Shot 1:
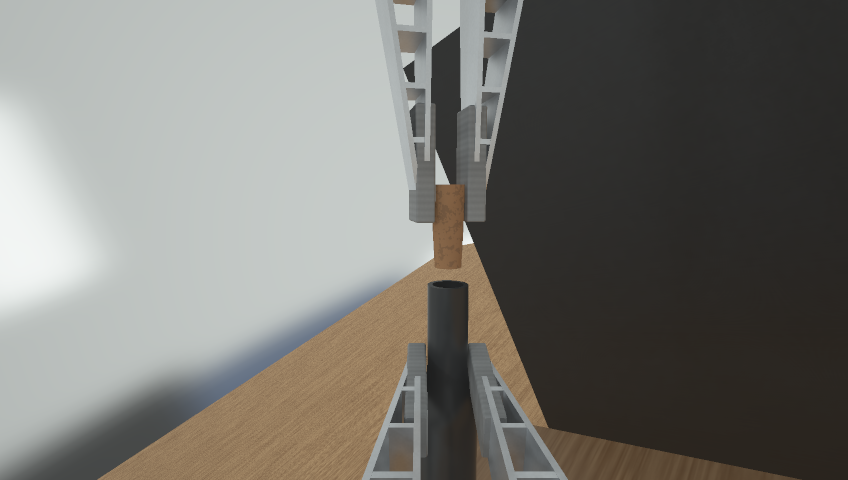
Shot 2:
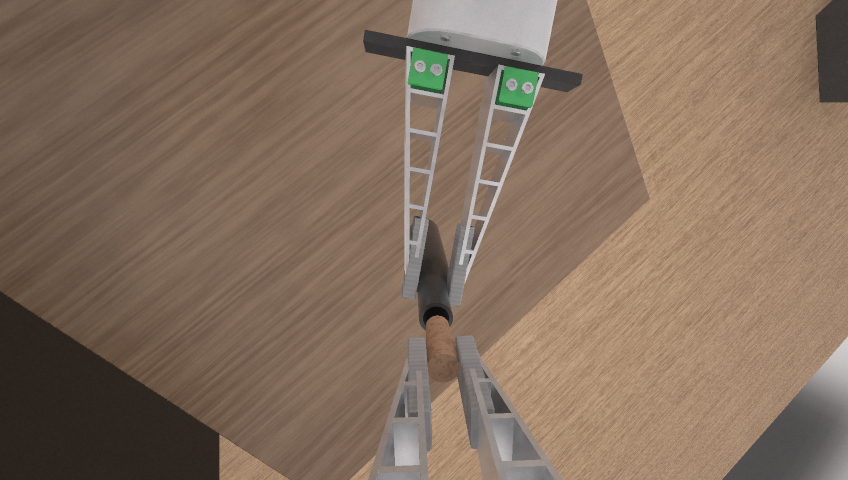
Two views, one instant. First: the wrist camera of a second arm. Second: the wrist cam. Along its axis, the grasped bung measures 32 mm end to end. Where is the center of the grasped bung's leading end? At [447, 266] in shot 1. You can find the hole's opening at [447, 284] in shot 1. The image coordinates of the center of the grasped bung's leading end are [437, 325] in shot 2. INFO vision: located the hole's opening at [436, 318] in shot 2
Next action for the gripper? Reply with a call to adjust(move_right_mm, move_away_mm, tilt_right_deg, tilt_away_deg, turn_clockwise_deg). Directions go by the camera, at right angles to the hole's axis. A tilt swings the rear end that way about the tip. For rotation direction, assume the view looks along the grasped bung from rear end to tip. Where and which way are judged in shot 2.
adjust(-0.1, -0.1, 0, 0, 0)
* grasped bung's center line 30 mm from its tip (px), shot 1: [448, 189]
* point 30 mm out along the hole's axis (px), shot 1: [448, 207]
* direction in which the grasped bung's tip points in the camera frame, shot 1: [0.00, 1.00, 0.09]
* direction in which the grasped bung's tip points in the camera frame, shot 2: [-0.03, -0.30, 0.95]
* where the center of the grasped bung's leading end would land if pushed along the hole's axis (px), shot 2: [436, 318]
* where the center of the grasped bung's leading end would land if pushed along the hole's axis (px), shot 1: [447, 284]
